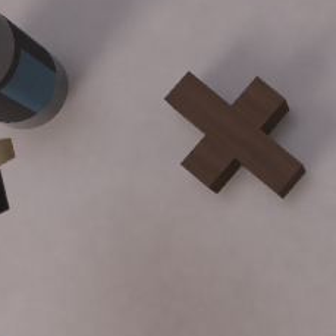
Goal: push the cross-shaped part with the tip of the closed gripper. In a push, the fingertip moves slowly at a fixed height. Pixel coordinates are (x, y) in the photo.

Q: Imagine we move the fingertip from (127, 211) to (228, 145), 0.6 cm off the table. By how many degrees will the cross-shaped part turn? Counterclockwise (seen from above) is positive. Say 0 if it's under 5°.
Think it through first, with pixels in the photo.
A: In the photo, it goes mostly right.
The center of mass is at (236, 136).
The push's line passes through the center of mass.
Pushing right, through the center of mass, slides it with almost no turn.
Answer: 0
